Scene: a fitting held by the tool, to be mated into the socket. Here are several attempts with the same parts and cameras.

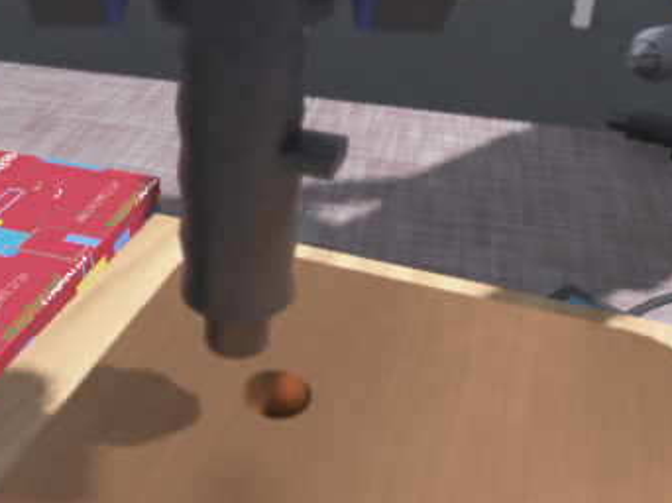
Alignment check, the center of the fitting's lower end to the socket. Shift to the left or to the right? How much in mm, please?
right, 5.2 mm
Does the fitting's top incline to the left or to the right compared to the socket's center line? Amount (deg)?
0°
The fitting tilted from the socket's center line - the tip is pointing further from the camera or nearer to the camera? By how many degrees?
further, 1°
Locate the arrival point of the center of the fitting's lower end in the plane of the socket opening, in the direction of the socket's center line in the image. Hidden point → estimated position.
[236, 417]

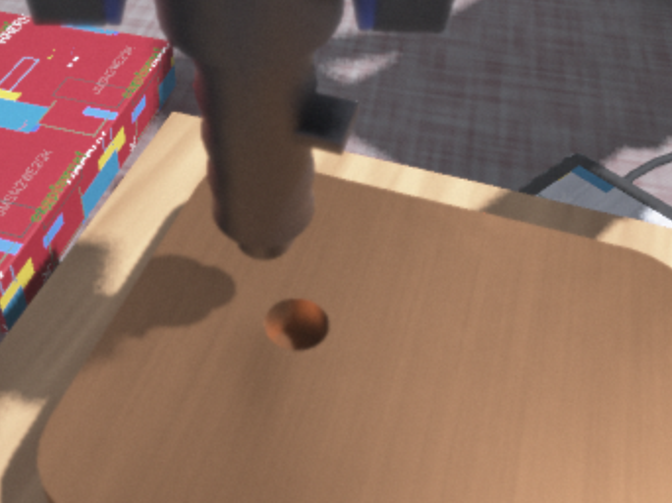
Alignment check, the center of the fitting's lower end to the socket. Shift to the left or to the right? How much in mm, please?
right, 5.0 mm
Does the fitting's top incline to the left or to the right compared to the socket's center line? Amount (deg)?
left, 2°
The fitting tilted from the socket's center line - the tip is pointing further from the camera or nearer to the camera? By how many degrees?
further, 10°
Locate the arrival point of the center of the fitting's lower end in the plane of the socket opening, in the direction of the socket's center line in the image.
[264, 292]

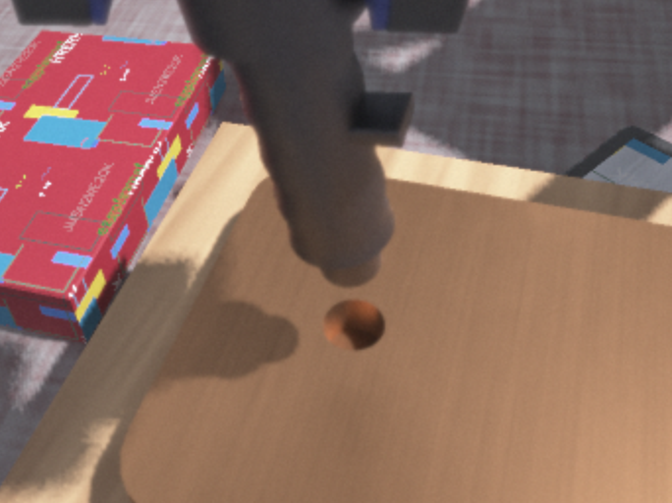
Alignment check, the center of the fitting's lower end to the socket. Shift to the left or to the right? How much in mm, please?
0.0 mm
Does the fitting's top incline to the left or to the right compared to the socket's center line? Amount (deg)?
left, 8°
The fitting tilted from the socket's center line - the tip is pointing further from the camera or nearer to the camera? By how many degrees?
further, 2°
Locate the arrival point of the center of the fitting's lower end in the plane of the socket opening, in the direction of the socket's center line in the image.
[354, 342]

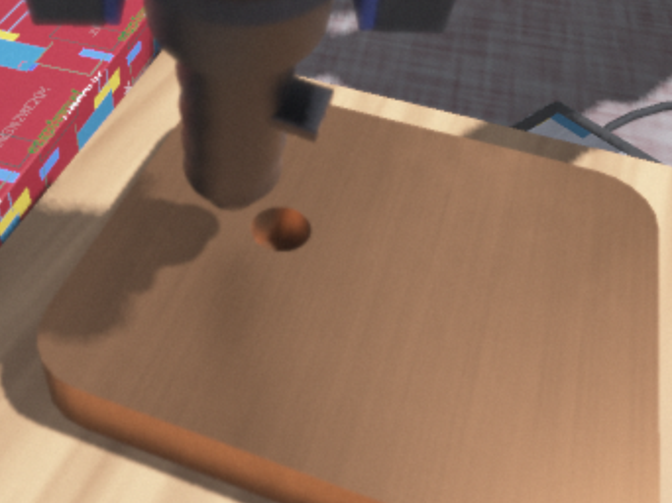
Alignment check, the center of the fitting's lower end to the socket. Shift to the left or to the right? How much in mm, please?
right, 7.6 mm
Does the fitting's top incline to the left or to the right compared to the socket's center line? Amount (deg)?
right, 1°
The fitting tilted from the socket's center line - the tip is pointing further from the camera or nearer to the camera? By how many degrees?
further, 19°
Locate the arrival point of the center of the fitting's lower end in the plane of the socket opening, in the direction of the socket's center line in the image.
[231, 227]

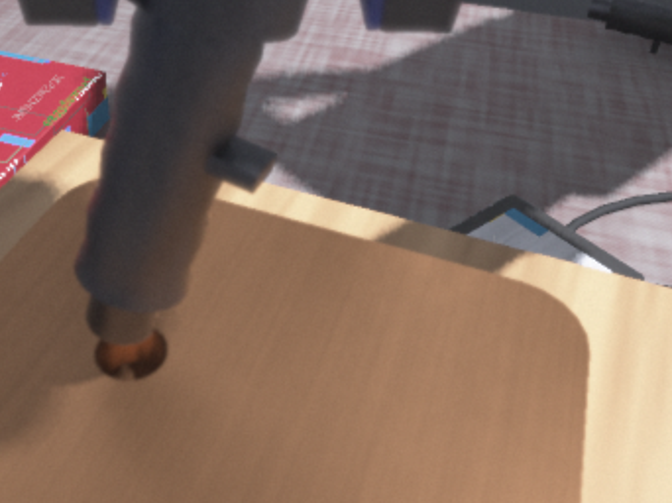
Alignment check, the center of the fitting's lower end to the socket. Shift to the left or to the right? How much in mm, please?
right, 1.1 mm
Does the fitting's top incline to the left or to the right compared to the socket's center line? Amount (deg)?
right, 16°
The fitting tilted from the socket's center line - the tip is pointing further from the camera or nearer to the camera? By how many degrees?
nearer, 5°
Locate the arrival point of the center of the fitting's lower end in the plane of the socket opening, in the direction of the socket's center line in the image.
[123, 359]

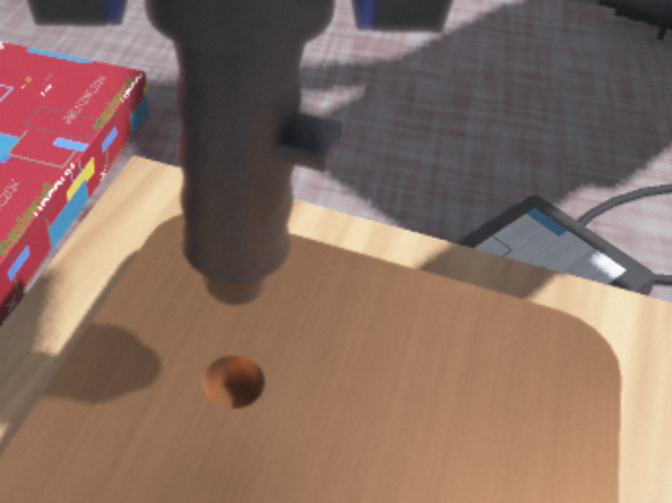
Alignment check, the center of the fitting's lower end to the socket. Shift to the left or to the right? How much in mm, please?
0.0 mm
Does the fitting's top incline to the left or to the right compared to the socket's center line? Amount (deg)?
0°
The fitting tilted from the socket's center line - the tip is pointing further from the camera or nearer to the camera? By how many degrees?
0°
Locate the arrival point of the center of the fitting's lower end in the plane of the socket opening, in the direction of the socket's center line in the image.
[233, 381]

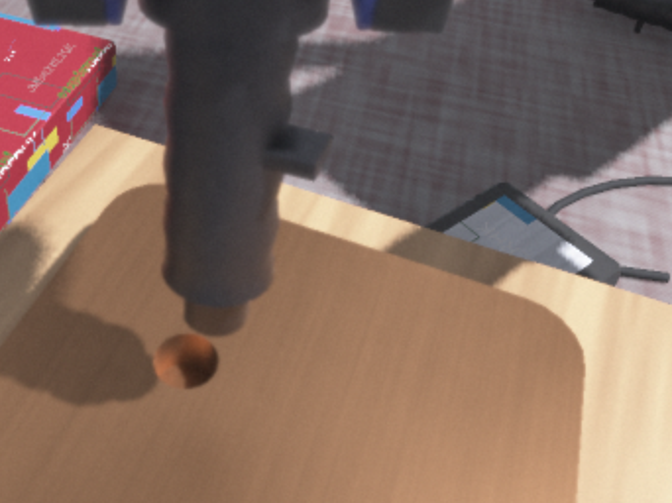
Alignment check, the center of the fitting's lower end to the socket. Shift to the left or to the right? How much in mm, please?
left, 3.6 mm
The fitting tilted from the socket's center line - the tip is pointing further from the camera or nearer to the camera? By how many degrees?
nearer, 9°
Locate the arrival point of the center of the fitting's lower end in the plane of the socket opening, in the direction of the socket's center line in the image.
[210, 389]

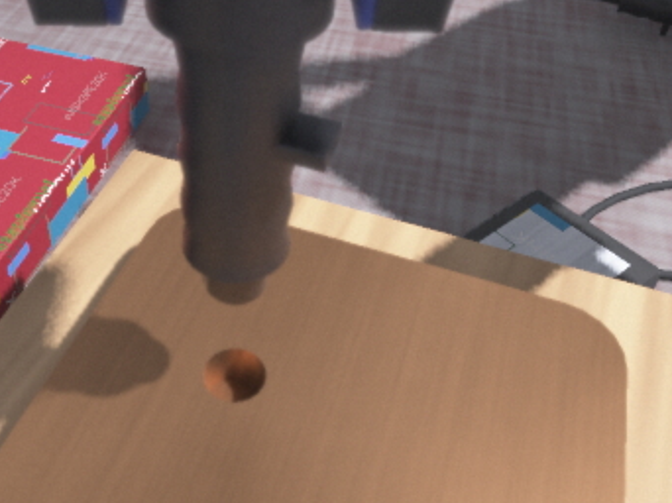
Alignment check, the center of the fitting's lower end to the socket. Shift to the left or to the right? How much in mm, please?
right, 0.1 mm
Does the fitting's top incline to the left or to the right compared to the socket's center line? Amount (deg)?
0°
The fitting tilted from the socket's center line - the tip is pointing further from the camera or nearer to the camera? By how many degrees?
0°
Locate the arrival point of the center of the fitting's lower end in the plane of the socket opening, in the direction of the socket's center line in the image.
[234, 373]
